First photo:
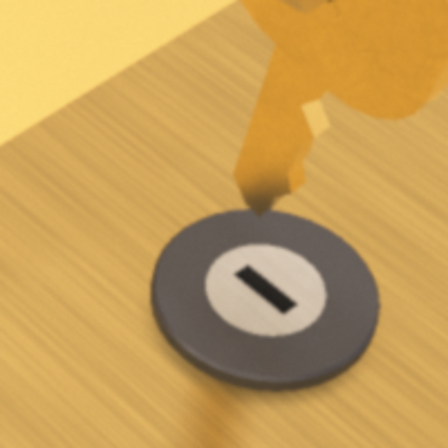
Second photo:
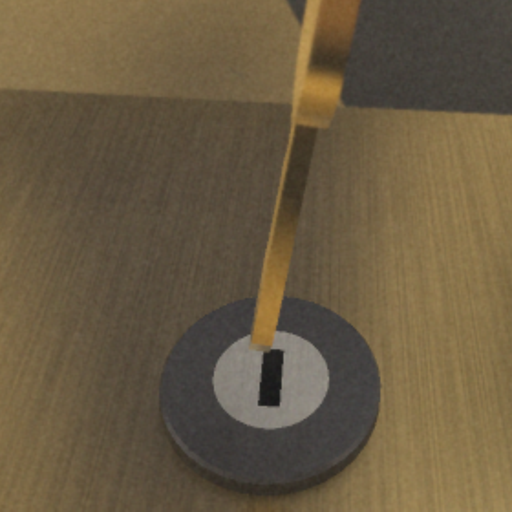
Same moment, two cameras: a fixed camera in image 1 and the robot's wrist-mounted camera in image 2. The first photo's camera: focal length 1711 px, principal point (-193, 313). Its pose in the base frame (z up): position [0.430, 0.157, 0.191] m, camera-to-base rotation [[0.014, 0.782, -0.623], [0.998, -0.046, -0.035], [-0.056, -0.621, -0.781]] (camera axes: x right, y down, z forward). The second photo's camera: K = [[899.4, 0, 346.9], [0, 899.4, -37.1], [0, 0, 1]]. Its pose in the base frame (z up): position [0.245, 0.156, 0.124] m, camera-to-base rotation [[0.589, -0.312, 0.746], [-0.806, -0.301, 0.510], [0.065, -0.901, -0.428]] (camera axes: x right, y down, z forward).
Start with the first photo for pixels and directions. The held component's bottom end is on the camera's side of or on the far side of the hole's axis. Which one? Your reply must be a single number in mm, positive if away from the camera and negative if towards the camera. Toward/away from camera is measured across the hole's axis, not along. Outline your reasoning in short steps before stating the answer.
The first photo: lower end at (259, 205), hole at (265, 289)
The second photo: lower end at (259, 343), hole at (271, 377)
Let g be the gap along the axis, d the offset away from the first photo's camera, and s the offset to the right in the first photo
s ≈ -2.8 mm
In the first photo it looks 9.2 mm out along the axis: 0.65 g + 0.76 d + 0.01 s = 9.2
In the second photo it looks 3.3 mm out along the axis: 0.64 g - 0.4 d + 0.65 s = 3.3
Solving: g = 10.2 mm, d = 3.5 mm
Answer: 3.5

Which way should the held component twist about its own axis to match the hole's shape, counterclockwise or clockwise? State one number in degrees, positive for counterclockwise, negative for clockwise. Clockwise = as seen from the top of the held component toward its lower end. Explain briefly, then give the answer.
Across its lower end, its midline runs from (252, 198) to (266, 212)
Matched to the hole, that would run from (252, 198) to (266, 212)
So it's rolled about 0°
Answer: 0

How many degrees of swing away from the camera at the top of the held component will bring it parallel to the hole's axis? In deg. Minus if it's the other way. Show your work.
If it were straight, the held component would be seen about 43° from end-on
It's seen about 31° from end-on
Its top leans 43 - 31 = 12° towards the camera, so its lower end points away from the camera
Answer: 12

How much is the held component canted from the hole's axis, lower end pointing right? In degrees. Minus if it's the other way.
-4

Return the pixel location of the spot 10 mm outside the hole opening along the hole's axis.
(279, 233)

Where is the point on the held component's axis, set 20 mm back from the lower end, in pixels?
(294, 110)

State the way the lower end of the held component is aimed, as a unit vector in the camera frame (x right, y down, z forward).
[0.06, 0.44, 0.90]

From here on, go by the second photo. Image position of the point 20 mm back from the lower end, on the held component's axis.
(292, 182)

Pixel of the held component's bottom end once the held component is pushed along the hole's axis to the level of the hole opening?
(257, 408)

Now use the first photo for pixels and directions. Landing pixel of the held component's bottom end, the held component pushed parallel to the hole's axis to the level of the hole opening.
(246, 262)
